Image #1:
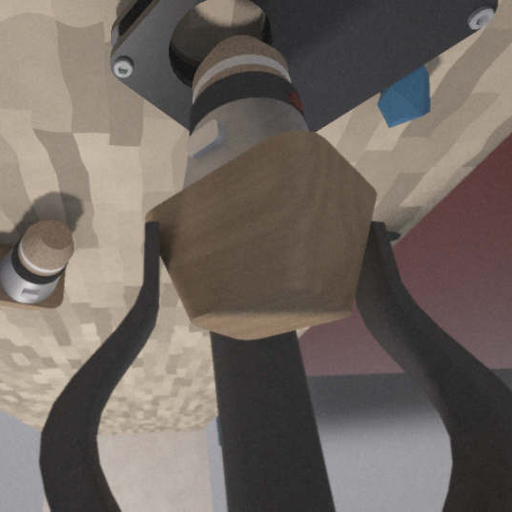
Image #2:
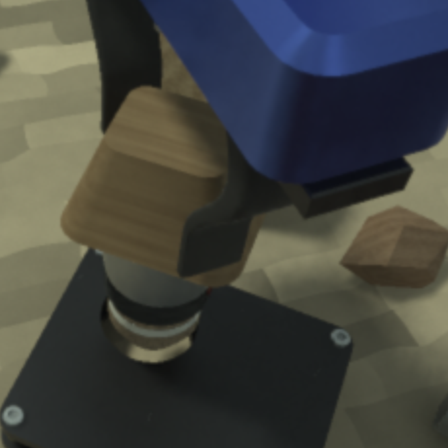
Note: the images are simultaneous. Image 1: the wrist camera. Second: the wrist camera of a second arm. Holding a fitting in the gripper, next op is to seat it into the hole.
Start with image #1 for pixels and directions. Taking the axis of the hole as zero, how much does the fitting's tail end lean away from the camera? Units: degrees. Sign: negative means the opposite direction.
+1
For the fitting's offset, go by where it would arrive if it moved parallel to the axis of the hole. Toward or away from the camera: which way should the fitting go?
Toward the camera
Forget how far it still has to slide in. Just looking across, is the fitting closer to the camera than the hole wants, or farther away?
farther away
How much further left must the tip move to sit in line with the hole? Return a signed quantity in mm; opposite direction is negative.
+4.7
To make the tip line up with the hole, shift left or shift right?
Left
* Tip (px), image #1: (237, 62)
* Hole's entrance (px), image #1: (220, 50)
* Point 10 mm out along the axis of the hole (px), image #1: (223, 68)
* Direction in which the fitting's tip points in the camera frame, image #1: [0.00, -0.89, 0.46]
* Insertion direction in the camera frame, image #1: [-0.05, -0.87, 0.49]
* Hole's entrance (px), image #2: (149, 318)
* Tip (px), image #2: (152, 325)
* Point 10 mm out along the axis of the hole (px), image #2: (152, 303)
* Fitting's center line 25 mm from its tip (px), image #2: (157, 283)
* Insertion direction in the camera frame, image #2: [-0.05, 0.53, 0.84]
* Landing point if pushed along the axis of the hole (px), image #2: (150, 332)
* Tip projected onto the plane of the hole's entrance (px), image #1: (235, 54)
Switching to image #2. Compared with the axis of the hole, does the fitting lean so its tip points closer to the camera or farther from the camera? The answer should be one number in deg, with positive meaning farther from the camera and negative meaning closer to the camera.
-1
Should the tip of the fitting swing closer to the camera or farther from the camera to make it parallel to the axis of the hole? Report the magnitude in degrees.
1° farther
